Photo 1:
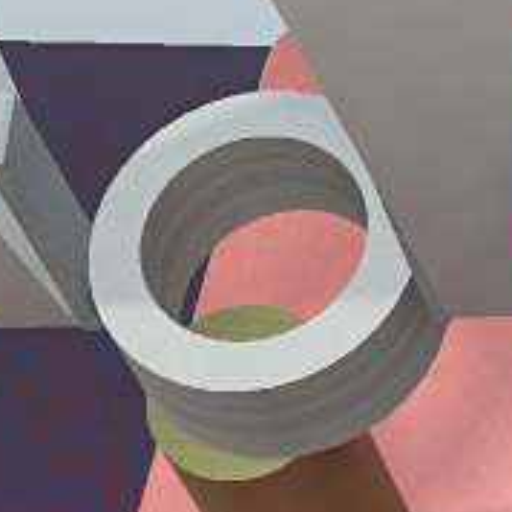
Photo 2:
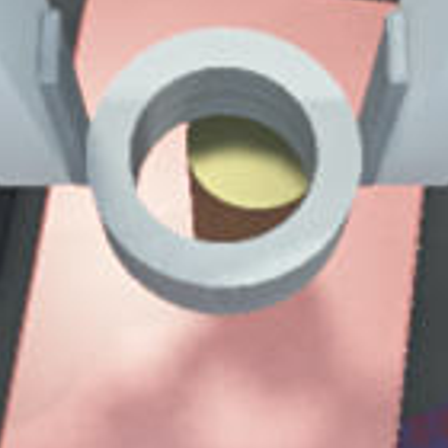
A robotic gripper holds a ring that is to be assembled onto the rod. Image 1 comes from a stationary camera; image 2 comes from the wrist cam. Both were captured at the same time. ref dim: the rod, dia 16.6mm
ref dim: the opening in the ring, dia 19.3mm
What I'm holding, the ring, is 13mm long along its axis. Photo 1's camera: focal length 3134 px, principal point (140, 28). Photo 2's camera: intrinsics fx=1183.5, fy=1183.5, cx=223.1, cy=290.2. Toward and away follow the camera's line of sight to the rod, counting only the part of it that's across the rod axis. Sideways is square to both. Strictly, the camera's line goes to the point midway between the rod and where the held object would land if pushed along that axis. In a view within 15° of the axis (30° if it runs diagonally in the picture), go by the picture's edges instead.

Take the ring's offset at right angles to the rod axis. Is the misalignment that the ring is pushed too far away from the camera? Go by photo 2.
No

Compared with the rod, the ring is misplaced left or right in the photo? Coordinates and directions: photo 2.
Left

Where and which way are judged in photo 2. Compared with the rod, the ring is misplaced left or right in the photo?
Left

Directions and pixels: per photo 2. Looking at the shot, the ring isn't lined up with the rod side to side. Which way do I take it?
Right
